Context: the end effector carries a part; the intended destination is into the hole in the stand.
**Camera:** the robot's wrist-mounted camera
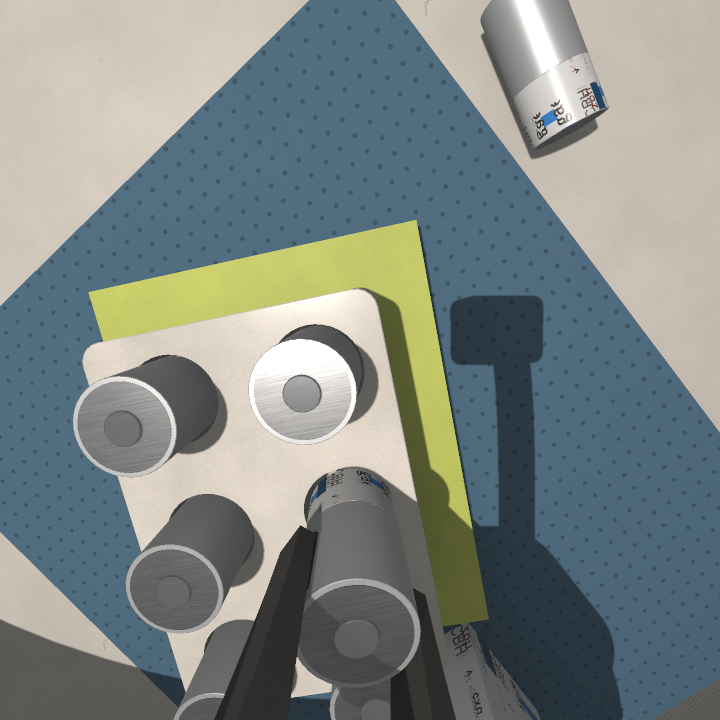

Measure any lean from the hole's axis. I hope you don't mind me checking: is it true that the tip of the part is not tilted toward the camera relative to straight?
No
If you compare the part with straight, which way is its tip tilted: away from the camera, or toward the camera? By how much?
Toward the camera, 2.1 degrees
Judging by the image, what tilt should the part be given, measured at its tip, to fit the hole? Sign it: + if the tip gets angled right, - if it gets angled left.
4.5°
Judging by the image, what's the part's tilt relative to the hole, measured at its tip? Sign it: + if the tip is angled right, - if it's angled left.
-4.5°
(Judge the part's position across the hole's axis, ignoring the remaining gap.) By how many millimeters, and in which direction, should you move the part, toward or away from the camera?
2.9 mm away from the camera
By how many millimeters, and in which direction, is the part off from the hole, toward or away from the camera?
2.9 mm toward the camera
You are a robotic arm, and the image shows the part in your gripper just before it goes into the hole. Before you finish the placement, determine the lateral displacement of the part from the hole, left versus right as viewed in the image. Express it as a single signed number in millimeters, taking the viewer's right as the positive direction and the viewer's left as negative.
+1.2 mm
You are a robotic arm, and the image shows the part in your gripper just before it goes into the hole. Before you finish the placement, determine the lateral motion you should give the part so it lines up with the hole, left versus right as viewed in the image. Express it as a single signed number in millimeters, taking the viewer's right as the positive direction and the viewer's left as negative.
-1.2 mm
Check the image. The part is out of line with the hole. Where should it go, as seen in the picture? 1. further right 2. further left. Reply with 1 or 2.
2
